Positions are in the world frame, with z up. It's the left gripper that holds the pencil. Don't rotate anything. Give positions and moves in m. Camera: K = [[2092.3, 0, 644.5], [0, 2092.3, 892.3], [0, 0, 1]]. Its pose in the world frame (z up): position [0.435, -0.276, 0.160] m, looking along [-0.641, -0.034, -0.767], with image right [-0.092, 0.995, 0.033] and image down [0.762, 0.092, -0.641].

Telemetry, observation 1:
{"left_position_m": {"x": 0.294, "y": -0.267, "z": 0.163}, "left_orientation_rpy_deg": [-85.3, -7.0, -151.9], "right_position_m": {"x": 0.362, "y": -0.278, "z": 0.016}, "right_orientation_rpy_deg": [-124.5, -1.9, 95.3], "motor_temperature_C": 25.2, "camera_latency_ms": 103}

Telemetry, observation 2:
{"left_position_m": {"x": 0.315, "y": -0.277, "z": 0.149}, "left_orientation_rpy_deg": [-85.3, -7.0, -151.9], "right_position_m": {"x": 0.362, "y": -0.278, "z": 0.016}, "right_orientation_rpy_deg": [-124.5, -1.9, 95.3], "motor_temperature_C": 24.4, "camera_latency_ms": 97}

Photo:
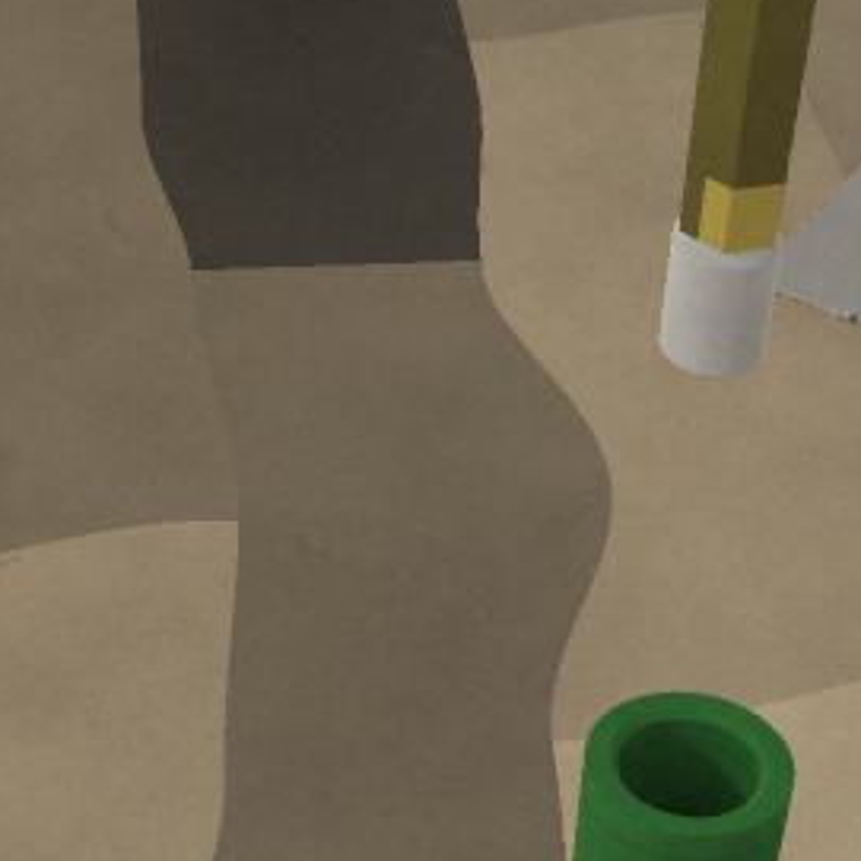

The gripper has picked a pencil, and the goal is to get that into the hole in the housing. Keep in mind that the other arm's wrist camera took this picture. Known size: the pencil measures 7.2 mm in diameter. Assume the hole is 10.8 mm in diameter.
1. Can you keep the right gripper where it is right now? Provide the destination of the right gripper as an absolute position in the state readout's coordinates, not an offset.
{"x": 0.362, "y": -0.278, "z": 0.016}

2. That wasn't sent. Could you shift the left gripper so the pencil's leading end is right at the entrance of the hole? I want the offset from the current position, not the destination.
{"x": 0.013, "y": 0.001, "z": -0.026}

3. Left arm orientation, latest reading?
[-85.3, -7.0, -151.9]
